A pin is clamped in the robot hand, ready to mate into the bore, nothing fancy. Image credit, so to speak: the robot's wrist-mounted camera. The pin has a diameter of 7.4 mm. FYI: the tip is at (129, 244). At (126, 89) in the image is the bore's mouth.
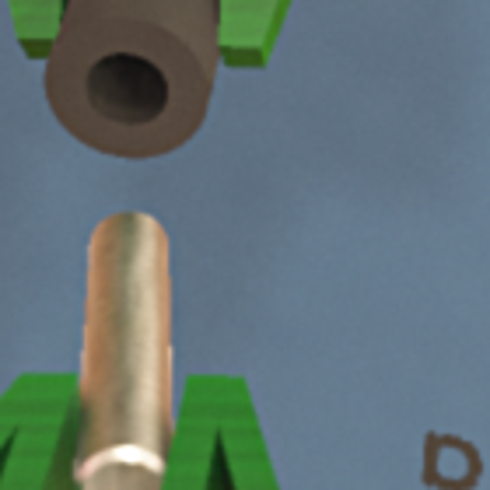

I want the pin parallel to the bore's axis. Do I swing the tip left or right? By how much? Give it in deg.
Right, 5°
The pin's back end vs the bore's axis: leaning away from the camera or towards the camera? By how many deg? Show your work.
Tip at (129, 244)
30 mm back along its center line: (126, 382)
If it were straight, that would be at (74, 450)
The difference has a component of 70.0 px towards the camera
At about 9.09 px/mm, that's 70.0 / 9.09 = 7.7 mm
Its back end leans asin(7.7 / 30) = 15° that way, so its tip points away from the camera
So: Towards, 15°
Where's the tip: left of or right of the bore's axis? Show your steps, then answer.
Tip at (129, 244), bore at (126, 89)
Gap along the axis ≈ 23.4 mm
Pushed straight in, it lands at (163, 116)
Its miss has a component of 42.6 px right
Scale that way ≈ 9.71 px/mm
Offset = 42.6 / 9.71 = 4.4 mm
So: Right
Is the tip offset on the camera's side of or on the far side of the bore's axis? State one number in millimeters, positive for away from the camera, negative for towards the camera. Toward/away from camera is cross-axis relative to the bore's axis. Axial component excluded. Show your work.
Tip at (129, 244), bore at (126, 89)
Gap along the axis ≈ 23.4 mm
Pushed straight in, it lands at (163, 116)
Its miss has a component of 16.0 px away from the camera
Scale that way ≈ 8.05 px/mm
Offset = 16.0 / 8.05 = 2.0 mm
So: +2.0
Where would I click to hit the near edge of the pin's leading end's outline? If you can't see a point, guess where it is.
(136, 216)
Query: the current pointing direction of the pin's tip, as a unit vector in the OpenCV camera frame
[-0.15, -0.39, 0.91]
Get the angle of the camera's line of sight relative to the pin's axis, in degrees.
22°
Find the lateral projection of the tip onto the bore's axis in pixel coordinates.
(88, 216)
